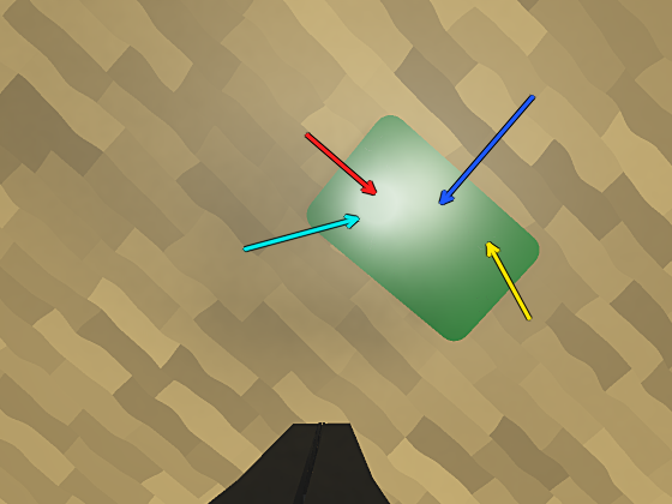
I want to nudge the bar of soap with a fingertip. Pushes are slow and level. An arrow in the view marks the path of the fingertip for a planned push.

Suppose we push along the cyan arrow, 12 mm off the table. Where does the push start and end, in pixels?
From [245, 249] to [356, 218]

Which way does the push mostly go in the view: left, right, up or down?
right

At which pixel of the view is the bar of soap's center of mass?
[420, 231]

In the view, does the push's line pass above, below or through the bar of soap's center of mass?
Above it

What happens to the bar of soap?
It slides, and turns clockwise by about 15° (seen from above).
